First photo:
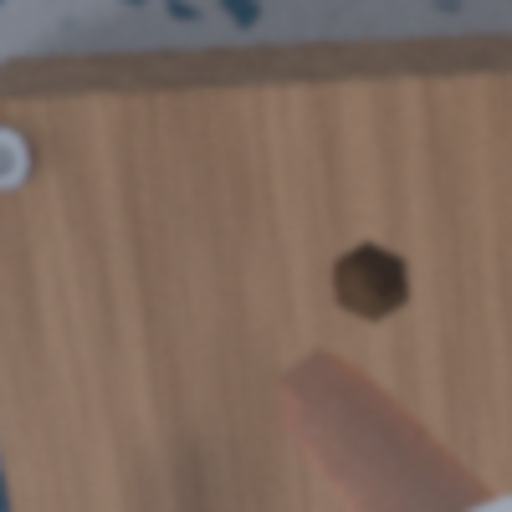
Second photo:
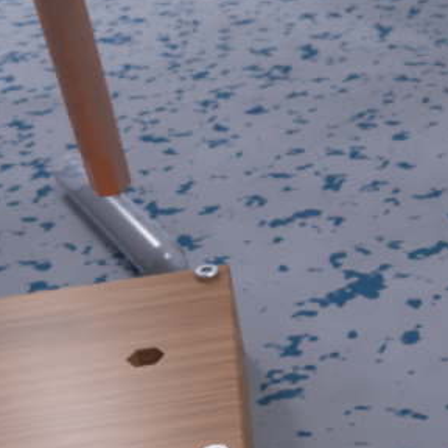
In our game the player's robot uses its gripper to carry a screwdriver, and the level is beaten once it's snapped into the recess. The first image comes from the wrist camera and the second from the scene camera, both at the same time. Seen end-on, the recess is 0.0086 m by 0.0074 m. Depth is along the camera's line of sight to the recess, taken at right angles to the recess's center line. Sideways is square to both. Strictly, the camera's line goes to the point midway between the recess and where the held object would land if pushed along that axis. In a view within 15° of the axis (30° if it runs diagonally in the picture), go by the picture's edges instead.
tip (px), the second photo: (111, 185)
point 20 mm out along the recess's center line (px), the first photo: (348, 340)
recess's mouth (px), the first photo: (371, 282)
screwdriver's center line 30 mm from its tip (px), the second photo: (75, 57)
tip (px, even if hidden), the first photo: (319, 394)
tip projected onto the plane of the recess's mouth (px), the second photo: (151, 356)
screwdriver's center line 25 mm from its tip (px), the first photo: (403, 484)
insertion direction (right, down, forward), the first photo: [0.02, -0.41, 0.91]
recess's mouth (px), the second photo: (145, 357)
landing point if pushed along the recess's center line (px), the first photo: (369, 269)
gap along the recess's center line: 40 mm
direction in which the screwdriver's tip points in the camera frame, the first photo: [-0.34, -0.35, 0.87]
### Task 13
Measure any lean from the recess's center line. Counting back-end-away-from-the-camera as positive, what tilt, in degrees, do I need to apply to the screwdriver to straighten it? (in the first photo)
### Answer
11 degrees
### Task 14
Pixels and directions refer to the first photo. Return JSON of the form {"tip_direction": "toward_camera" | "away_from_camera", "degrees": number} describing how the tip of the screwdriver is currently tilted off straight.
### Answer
{"tip_direction": "away_from_camera", "degrees": 11}
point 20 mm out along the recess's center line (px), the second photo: (125, 275)
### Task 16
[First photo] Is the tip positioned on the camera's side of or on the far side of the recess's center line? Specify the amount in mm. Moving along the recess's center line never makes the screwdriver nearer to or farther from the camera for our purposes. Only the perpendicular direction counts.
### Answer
camera's side, 1 mm
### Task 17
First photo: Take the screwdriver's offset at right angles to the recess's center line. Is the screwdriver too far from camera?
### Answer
No
